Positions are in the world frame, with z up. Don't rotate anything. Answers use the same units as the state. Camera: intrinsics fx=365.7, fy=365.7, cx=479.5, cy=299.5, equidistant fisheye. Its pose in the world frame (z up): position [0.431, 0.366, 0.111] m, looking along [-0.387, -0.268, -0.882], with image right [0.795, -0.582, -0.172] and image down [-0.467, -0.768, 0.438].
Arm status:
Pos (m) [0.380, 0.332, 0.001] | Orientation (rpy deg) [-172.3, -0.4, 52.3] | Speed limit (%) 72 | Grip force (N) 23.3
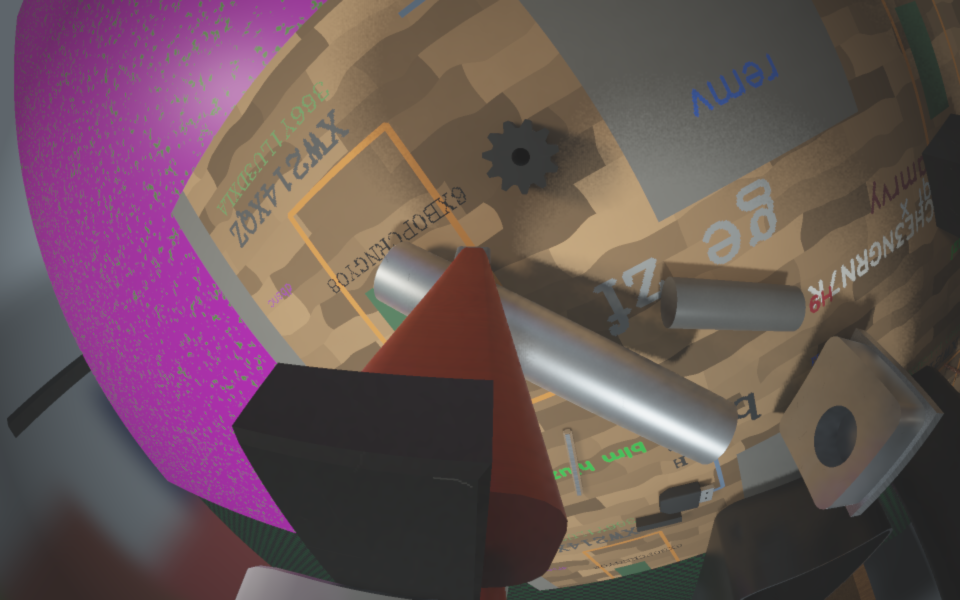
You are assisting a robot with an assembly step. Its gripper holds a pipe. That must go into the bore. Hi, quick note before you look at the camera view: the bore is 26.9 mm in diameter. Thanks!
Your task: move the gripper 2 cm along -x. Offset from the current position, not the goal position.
[-0.020, 0.000, 0.000]

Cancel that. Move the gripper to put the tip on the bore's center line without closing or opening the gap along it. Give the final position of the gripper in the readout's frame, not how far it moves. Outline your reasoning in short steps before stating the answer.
Now at [0.380, 0.332, 0.001]
Move by [0.001, 0.001, -0.001]
x: 0.380 + 0.001 = 0.381
y: 0.332 + 0.001 = 0.333
z: 0.001 - 0.001 = 0.000
Final answer: [0.381, 0.333, 0.000]
